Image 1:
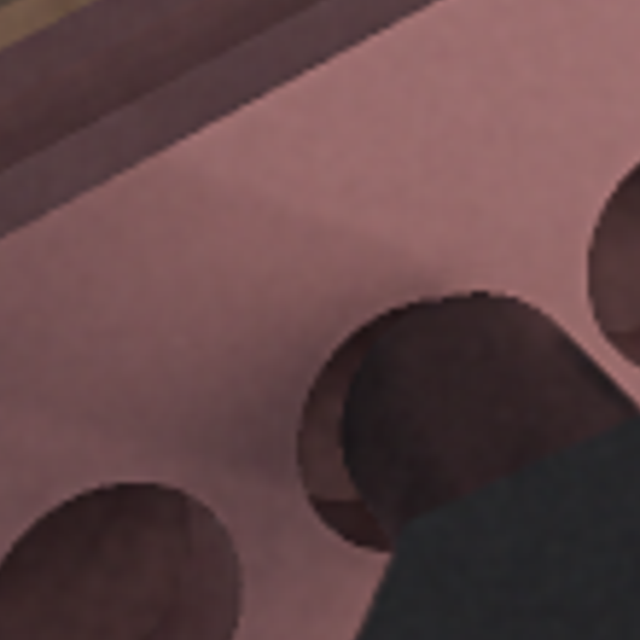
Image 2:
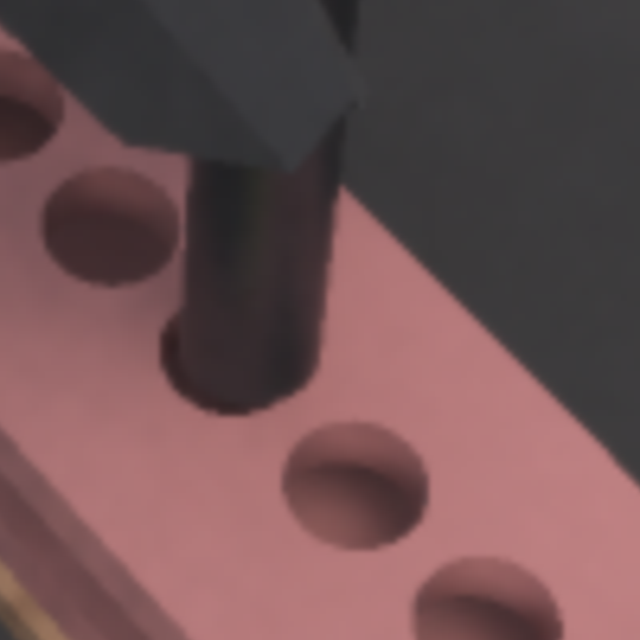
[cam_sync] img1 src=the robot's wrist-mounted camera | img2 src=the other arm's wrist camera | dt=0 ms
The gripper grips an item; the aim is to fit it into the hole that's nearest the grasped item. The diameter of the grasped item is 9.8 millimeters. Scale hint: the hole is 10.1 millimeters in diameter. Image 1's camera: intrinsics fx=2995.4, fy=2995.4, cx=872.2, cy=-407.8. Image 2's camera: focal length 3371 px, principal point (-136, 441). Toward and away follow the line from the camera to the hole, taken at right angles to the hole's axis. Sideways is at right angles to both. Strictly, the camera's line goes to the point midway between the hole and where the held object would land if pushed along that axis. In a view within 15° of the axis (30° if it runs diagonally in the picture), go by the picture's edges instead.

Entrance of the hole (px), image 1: (419, 426)
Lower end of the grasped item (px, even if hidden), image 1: (456, 404)
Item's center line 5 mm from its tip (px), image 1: (492, 448)
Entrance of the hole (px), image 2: (230, 352)
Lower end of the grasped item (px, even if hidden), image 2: (248, 361)
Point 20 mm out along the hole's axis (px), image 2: (257, 198)
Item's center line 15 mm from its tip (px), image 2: (259, 223)
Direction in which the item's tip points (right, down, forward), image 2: [0.04, 0.59, 0.81]
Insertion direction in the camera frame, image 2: [0.01, 0.48, 0.88]
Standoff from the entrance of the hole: 0.6 mm
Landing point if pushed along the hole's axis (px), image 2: (247, 365)
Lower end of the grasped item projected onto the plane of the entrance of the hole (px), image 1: (450, 399)
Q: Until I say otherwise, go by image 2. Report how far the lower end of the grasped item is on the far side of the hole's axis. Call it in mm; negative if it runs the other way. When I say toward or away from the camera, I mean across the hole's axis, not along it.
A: -0.8
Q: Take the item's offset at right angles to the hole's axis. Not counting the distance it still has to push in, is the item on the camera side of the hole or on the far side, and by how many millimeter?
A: On the camera side, 0.8 mm.
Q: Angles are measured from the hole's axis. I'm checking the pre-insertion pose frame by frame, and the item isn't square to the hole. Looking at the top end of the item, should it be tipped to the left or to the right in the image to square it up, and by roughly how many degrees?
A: To the right, about 3°
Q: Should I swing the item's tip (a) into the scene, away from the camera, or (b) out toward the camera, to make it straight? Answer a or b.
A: a
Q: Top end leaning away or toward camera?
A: away
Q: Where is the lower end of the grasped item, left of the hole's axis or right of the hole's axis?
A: Right
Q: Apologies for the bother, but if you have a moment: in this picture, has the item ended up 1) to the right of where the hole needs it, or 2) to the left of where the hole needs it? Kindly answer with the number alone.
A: 1
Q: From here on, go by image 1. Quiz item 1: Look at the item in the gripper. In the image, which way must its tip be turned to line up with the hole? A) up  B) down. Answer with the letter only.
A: B
